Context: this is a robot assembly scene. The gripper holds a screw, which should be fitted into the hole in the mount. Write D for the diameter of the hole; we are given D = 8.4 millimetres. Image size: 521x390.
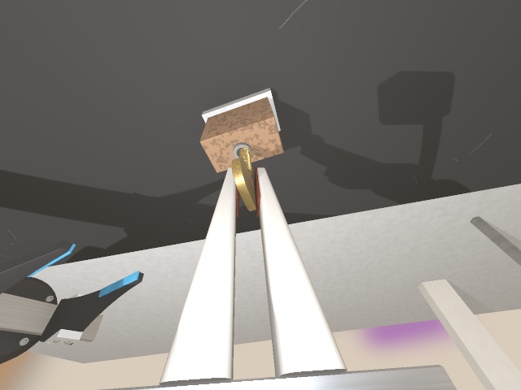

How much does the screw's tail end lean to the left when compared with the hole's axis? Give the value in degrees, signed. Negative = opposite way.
0
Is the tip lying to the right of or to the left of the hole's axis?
Right
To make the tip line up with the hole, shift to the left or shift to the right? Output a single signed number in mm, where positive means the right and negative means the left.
-2.0
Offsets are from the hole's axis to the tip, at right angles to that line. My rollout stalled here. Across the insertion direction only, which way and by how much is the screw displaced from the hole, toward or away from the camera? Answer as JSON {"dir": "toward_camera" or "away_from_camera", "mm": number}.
{"dir": "toward_camera", "mm": 3.8}
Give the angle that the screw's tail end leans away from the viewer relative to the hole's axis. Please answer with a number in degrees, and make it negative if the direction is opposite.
0
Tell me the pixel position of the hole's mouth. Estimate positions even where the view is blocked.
(242, 152)
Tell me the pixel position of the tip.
(244, 152)
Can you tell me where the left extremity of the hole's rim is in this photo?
(236, 153)
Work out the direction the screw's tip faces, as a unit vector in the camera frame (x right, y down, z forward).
[-0.06, -0.64, 0.76]
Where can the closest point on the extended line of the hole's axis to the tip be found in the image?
(242, 156)
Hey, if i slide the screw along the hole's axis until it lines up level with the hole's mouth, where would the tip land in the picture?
(244, 148)
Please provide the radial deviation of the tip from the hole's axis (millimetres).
4.3 mm
